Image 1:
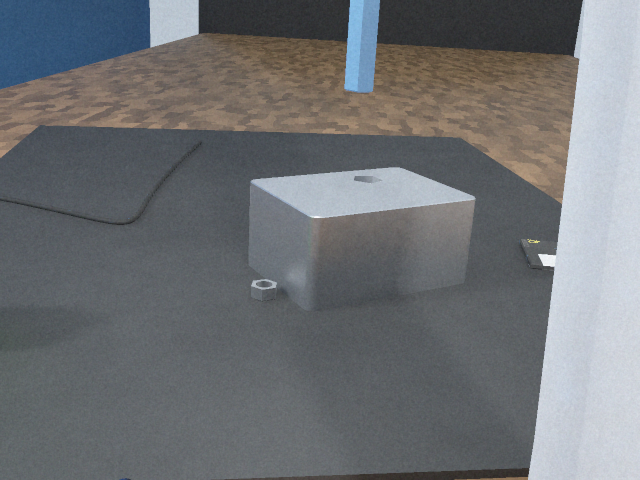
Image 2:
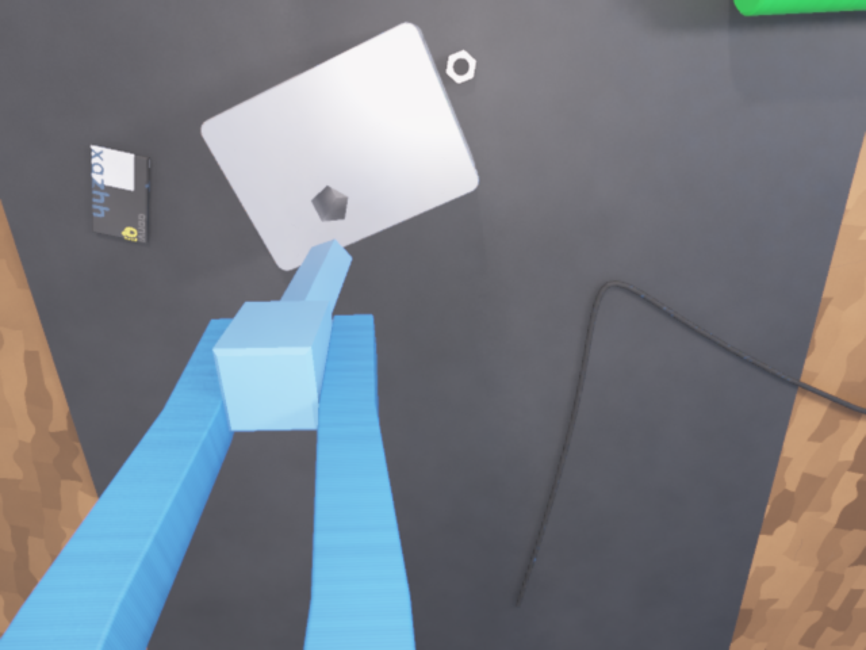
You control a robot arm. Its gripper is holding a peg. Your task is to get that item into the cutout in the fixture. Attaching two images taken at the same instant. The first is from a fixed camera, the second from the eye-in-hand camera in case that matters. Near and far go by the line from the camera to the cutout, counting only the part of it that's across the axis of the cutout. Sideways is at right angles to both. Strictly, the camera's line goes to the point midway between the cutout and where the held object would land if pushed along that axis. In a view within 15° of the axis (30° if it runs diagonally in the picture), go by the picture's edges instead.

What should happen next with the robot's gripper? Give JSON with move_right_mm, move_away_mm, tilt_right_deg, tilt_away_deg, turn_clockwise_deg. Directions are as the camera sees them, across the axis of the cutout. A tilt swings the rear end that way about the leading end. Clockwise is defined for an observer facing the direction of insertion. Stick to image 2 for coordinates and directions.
{"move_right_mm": -7.9, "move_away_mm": -2.8, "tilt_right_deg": 0, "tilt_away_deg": 0, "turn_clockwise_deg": -22}
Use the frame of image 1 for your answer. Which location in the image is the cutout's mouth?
[367, 179]
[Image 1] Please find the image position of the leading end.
[359, 90]
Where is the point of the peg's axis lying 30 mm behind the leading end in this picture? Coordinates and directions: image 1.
[364, 18]
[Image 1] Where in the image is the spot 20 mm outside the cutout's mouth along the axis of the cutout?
[370, 134]
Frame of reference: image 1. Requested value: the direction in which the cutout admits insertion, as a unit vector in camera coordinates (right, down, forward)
[-0.06, 0.94, 0.33]
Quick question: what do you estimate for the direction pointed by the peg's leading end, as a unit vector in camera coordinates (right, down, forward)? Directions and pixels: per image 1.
[-0.06, 0.94, 0.33]
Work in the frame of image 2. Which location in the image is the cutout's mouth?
[330, 204]
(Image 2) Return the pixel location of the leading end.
[330, 258]
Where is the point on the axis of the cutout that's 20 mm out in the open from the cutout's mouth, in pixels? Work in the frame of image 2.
[320, 220]
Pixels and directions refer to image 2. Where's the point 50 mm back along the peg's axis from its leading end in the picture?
[296, 330]
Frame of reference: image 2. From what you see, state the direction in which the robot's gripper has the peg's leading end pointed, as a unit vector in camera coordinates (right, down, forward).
[0.01, -0.43, 0.90]
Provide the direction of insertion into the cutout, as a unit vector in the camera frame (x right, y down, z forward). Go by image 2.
[0.01, -0.43, 0.90]
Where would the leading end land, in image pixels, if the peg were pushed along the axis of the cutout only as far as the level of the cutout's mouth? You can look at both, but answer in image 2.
[347, 222]
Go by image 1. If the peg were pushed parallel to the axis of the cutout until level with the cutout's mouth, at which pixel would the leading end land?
[353, 175]
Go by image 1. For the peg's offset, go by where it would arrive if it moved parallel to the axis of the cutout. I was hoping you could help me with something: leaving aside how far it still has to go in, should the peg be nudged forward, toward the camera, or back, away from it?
forward
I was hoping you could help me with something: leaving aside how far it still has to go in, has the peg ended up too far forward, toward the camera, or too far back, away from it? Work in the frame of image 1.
back
